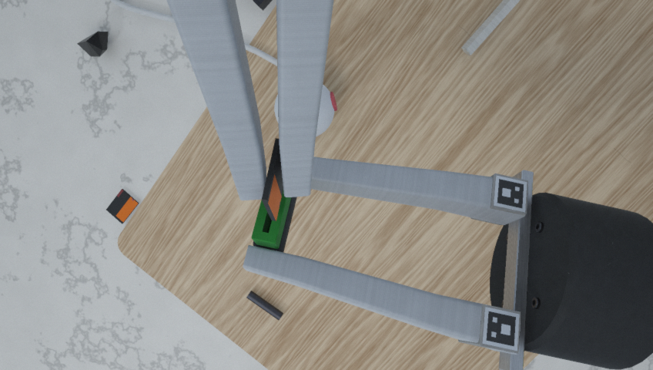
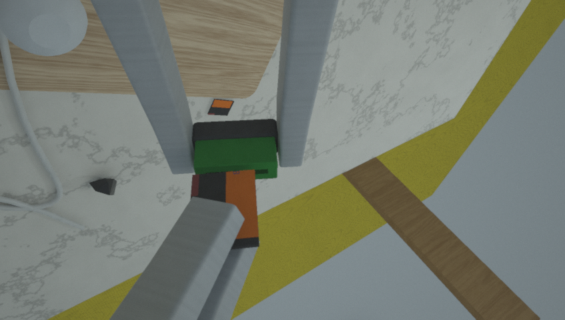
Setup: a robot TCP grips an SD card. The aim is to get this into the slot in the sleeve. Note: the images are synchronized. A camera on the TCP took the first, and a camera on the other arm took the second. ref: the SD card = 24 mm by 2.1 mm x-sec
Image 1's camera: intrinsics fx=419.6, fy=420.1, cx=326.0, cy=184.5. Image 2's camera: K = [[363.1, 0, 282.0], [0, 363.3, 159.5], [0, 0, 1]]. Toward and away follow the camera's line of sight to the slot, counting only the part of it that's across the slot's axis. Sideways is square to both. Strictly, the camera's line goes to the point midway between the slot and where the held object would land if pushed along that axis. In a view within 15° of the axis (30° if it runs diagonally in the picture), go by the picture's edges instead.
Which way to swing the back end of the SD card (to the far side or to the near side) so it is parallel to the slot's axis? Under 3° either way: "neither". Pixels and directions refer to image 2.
neither

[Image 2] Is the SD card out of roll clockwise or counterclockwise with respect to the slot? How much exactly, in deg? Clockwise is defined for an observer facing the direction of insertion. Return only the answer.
2° counterclockwise

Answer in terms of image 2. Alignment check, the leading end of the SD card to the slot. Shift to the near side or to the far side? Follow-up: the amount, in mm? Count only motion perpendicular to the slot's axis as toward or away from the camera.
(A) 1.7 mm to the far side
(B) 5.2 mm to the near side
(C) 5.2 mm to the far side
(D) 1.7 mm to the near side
A

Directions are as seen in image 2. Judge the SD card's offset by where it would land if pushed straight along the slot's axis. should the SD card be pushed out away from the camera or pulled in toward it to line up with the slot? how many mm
pushed out away from the camera, 1.7 mm

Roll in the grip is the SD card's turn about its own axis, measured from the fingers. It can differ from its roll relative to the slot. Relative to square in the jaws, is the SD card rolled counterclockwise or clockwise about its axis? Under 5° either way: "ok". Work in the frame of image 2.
Clockwise
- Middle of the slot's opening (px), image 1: [272, 204]
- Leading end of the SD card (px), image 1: [279, 194]
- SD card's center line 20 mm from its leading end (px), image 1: [274, 179]
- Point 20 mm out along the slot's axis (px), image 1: [266, 191]
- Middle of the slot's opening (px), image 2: [236, 173]
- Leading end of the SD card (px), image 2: [223, 173]
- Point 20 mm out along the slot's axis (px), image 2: [237, 216]
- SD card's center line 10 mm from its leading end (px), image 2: [223, 194]
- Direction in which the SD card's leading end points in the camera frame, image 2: [-0.10, -0.76, 0.64]
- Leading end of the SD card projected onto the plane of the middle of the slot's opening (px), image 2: [223, 170]
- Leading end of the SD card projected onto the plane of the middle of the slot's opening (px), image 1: [280, 195]
